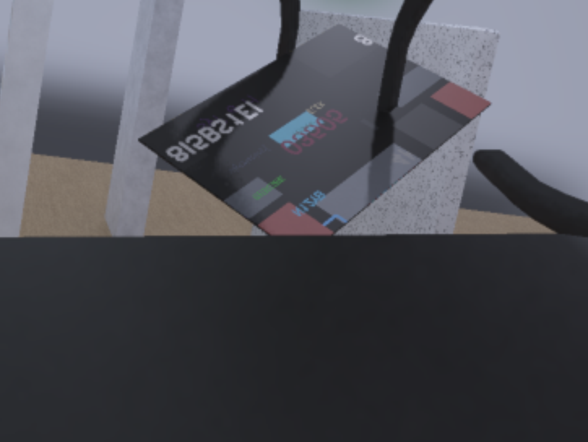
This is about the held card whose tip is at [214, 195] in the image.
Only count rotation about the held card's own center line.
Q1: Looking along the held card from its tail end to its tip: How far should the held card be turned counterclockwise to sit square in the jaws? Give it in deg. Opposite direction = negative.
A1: -18
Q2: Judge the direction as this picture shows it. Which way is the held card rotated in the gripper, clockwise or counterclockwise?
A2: clockwise
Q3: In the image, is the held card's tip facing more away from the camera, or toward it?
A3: toward
